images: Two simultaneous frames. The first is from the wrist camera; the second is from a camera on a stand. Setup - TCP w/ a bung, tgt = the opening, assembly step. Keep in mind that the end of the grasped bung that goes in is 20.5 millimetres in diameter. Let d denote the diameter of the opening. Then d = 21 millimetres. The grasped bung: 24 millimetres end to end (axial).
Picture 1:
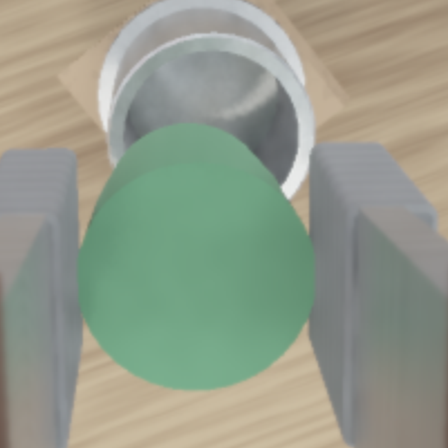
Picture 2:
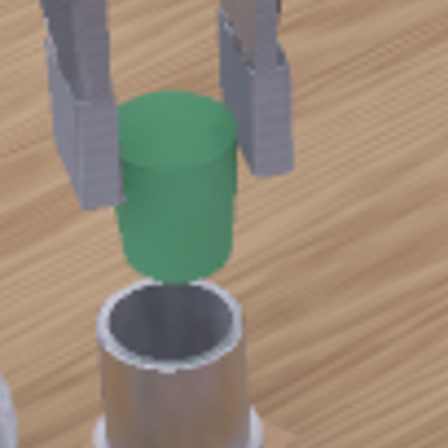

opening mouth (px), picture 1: (211, 137)
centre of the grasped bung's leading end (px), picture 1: (188, 202)
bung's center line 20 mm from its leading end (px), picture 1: (194, 263)
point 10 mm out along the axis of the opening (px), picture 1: (216, 158)
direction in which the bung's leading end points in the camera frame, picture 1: [-0.02, -0.21, 0.98]
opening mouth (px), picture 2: (170, 320)
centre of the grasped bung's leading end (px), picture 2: (177, 249)
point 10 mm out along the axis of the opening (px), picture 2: (167, 273)
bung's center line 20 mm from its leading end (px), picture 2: (171, 151)
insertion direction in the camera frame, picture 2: [-0.04, 0.69, 0.72]
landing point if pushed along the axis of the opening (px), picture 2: (181, 300)
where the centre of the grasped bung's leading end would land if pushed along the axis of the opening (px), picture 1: (185, 177)
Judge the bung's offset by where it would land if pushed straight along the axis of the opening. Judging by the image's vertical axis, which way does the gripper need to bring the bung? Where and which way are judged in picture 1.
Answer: Up
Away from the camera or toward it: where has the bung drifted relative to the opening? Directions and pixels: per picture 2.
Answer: Away from it
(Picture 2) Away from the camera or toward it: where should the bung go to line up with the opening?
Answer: Toward it
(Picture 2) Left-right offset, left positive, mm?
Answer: -2.0 mm
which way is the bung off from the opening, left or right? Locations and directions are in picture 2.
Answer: right
